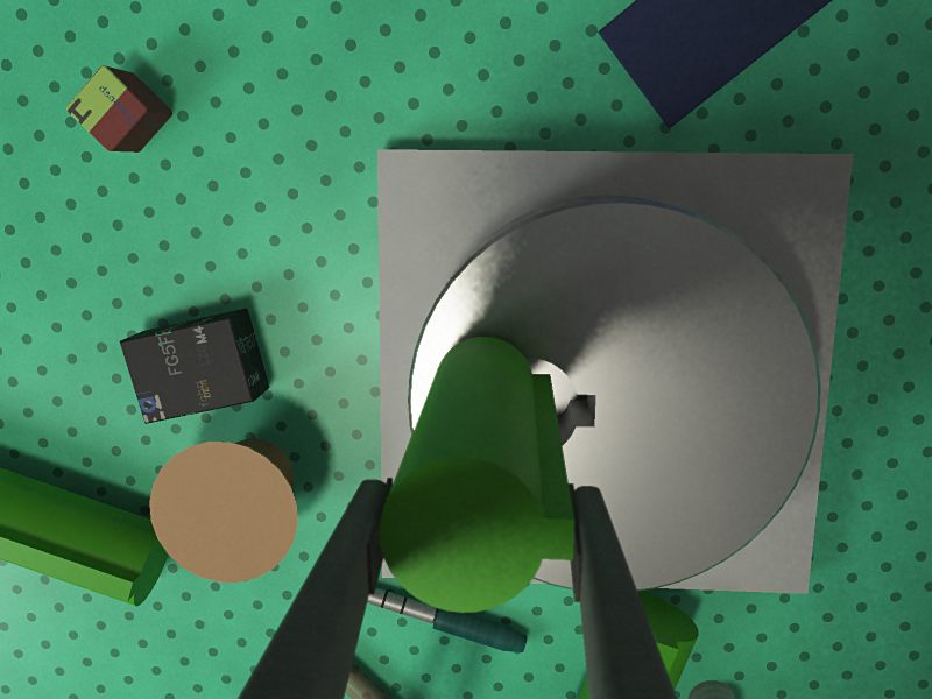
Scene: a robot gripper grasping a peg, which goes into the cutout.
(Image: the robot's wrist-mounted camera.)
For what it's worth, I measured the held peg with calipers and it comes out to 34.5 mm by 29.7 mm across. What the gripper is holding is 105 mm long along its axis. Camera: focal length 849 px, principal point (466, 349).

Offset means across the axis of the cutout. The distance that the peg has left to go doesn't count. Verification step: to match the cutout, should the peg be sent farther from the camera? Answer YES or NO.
YES
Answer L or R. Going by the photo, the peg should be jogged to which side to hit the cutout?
R
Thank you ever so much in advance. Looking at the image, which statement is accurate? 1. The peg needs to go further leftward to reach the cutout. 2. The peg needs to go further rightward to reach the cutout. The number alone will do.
2
